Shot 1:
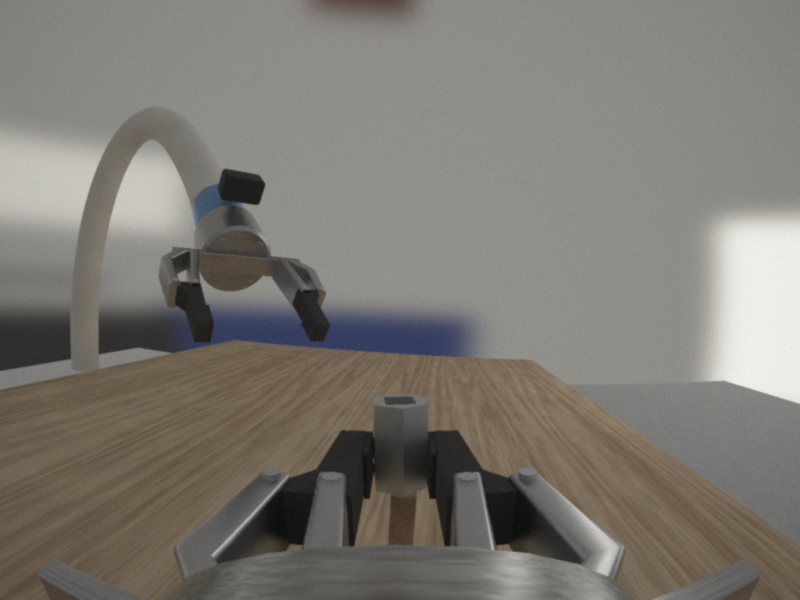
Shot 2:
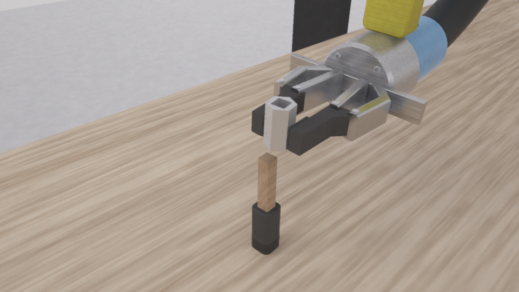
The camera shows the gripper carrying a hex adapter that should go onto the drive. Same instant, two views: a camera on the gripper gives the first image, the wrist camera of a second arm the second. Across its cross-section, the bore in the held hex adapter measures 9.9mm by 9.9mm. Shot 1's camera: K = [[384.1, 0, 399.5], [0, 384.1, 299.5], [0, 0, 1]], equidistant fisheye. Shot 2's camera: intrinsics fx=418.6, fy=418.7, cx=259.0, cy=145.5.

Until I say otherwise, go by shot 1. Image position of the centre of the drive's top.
(403, 491)
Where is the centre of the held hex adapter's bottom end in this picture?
(399, 483)
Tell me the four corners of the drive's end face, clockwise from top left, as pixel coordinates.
(391, 484), (415, 485), (416, 497), (390, 496)
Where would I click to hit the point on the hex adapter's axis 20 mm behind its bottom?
(399, 431)
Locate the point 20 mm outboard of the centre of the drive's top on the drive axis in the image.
(406, 443)
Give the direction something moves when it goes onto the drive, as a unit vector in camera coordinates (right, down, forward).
[-0.05, 1.00, 0.01]
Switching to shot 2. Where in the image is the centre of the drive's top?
(267, 157)
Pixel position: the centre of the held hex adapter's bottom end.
(278, 144)
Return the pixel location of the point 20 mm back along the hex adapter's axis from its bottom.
(280, 118)
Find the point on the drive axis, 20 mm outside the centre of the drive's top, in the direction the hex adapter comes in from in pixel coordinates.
(268, 131)
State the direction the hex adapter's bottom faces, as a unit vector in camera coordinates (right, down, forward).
[-0.04, 0.82, 0.57]
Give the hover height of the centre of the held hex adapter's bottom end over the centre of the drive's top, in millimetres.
7.7
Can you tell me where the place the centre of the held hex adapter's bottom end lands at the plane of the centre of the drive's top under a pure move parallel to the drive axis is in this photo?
(277, 153)
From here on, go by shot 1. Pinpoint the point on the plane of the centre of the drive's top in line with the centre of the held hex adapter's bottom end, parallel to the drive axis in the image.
(398, 502)
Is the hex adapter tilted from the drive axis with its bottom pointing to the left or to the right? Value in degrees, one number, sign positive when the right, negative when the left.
2.8
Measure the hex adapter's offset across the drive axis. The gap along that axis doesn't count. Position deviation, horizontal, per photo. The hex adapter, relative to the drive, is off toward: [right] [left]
Left
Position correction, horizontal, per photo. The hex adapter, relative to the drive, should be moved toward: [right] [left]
Right
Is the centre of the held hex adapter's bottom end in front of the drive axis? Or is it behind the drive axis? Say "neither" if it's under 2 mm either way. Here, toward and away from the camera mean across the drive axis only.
In front
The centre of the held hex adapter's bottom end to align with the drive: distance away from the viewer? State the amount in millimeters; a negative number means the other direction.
8.3
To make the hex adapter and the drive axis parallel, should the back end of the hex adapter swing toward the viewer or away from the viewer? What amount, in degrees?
0.7° toward
